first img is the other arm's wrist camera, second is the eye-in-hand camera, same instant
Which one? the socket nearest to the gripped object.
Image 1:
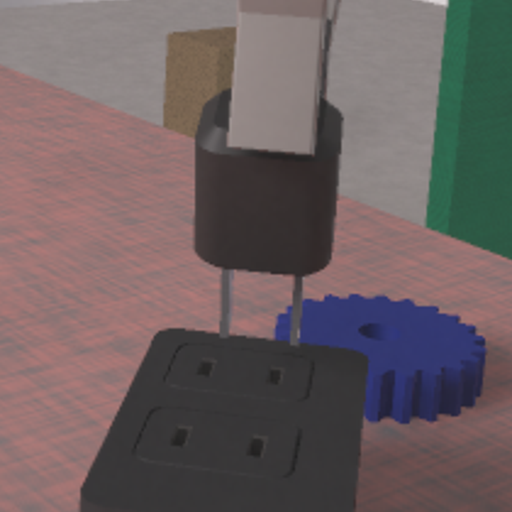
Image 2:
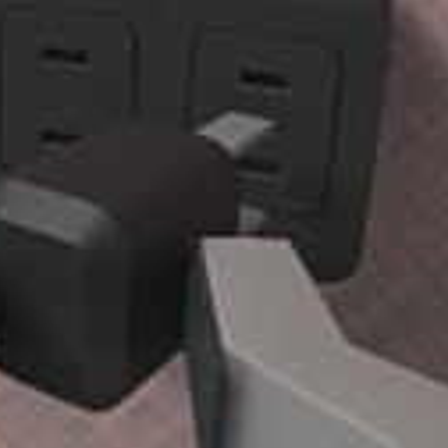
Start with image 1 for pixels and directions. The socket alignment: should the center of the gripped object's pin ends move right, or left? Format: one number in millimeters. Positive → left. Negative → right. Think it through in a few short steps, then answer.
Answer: Tip at (260, 331), socket at (240, 371)
Gap along the axis ≈ 8.1 mm
Pushed straight in, it lands at (257, 373)
Its miss has a component of 17.0 px right
Scale that way ≈ 5.47 px/mm
Offset = 17.0 / 5.47 = 3.1 mm
=> 3.1

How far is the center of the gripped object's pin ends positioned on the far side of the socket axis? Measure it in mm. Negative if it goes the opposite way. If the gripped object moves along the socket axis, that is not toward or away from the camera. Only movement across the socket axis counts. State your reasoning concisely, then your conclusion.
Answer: Image 1: tip at (260, 331), socket at (240, 371)
Image 2: tip at (249, 167), socket at (260, 125)
Let g be the gap along the axis, d the offset away from image 1's camera, and s the offset to the right in image 1
s ≈ 3.1 mm
In image 1 it looks 7.3 mm out along the axis: 0.91 g + 0.41 d = 7.3
In image 2 it looks 0.7 mm across the axis (right is positive): 0.93 d + 0.36 s = 0.7
Solving: g = 8.2 mm, d = -0.4 mm
=> -0.4

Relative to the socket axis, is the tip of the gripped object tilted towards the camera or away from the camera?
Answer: away
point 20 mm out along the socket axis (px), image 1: (247, 268)
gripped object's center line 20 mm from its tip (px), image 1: (264, 243)
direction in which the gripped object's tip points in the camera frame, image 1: [0.01, 0.85, 0.53]
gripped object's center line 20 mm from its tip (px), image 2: (173, 218)
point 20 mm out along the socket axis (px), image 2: (238, 178)
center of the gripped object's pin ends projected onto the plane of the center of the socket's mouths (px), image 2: (257, 146)
